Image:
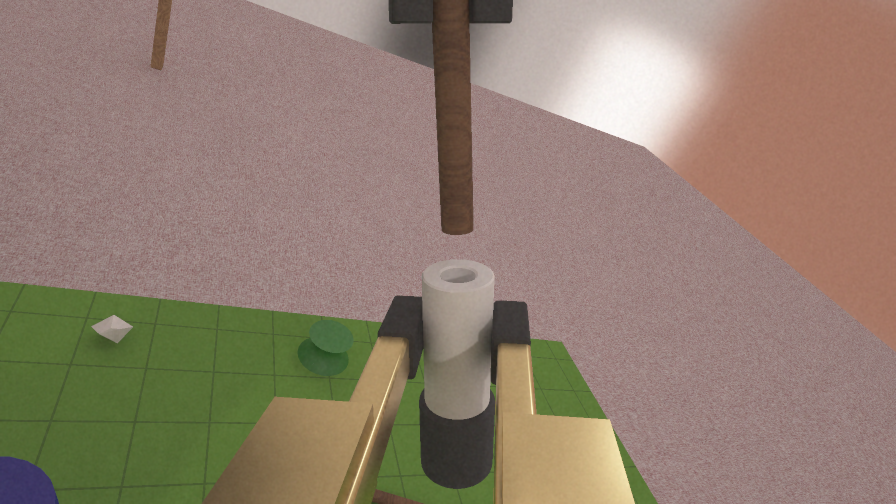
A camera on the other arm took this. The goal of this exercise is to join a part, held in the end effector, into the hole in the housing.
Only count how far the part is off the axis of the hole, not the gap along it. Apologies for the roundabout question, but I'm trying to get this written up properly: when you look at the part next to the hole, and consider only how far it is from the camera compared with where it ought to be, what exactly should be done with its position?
Move it closer to the camera
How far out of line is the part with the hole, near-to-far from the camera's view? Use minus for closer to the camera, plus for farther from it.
+13.3 mm
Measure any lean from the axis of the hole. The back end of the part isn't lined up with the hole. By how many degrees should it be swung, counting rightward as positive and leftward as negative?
+2°
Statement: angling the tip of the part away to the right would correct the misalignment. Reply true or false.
false
